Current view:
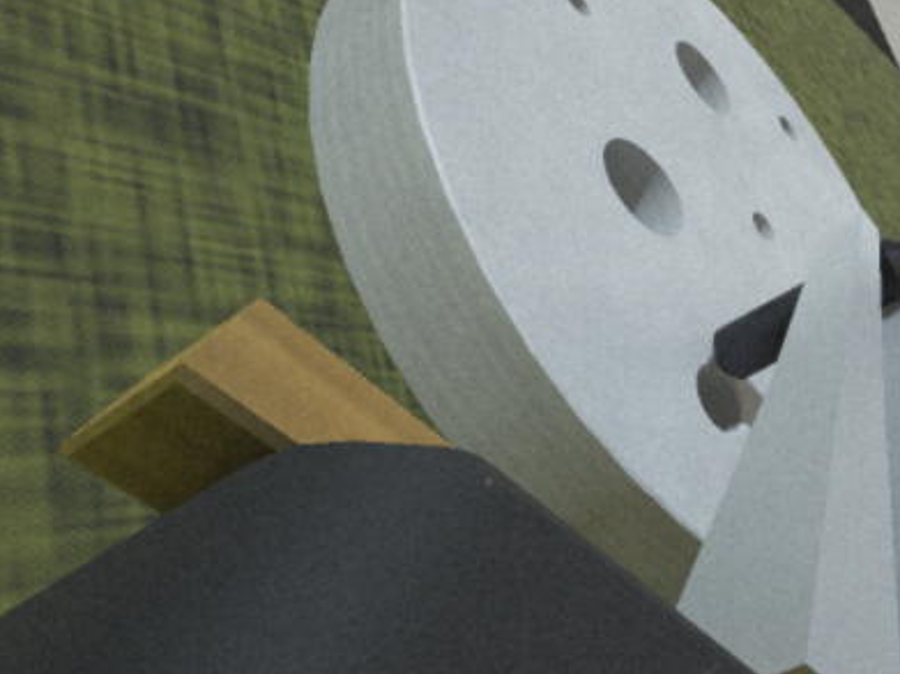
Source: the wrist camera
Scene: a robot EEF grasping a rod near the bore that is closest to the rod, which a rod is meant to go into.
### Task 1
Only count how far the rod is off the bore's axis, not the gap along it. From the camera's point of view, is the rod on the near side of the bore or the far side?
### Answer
The far side.
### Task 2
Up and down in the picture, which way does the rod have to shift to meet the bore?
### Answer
Down
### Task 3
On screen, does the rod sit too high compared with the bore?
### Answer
Yes
